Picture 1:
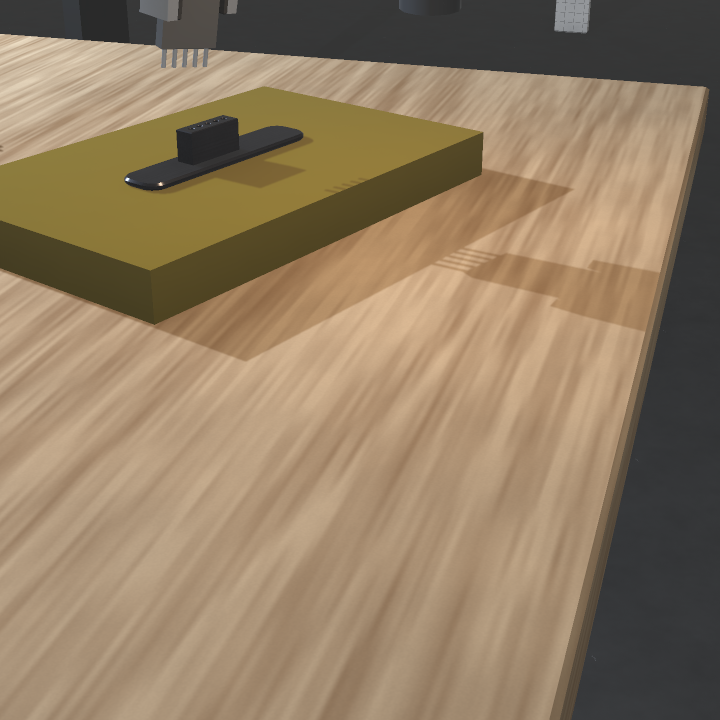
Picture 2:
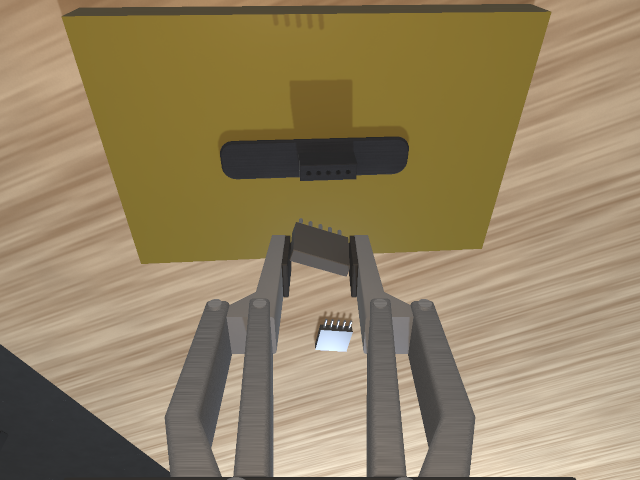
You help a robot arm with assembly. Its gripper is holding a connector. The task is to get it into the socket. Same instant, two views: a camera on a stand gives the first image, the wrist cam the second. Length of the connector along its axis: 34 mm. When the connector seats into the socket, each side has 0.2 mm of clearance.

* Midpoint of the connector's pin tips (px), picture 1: (184, 67)
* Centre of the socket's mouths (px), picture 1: (207, 123)
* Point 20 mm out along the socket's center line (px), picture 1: (205, 78)
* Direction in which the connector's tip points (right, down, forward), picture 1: [-0.14, 0.88, 0.45]
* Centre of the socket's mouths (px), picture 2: (328, 172)
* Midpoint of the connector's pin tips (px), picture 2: (320, 225)
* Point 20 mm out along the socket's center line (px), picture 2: (332, 192)
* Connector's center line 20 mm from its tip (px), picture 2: (320, 246)
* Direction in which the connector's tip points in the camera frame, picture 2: [0.00, -0.51, 0.86]
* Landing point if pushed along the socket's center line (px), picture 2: (317, 203)
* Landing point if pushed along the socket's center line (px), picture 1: (187, 113)

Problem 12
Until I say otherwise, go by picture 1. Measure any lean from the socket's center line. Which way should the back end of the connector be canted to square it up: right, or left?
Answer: It should be canted left.

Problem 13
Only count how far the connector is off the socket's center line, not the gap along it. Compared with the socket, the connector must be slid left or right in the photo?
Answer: Right

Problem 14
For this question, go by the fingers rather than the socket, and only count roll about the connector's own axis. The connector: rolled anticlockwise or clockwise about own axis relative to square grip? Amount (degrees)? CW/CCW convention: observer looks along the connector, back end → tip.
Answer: 19° clockwise

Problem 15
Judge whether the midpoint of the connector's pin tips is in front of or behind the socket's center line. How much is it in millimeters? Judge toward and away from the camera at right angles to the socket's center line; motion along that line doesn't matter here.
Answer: 17.0 mm behind

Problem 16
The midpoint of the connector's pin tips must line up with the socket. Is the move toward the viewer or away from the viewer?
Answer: Toward

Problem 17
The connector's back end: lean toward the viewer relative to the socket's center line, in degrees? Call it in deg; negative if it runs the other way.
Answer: 2

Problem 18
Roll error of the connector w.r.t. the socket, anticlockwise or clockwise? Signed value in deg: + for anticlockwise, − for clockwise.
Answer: -19

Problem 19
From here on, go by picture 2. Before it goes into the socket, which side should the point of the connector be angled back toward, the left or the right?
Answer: It should be angled back toward the left.

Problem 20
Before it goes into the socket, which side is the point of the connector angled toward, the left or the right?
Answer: It's angled toward the right.

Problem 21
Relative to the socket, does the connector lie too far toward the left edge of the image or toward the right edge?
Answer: It lies too far toward the left edge.

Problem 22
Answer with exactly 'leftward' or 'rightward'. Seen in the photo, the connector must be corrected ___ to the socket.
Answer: rightward

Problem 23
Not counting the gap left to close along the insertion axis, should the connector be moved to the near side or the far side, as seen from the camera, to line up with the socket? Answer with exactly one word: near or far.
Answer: near

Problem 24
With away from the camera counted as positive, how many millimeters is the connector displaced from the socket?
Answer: 17.2 mm
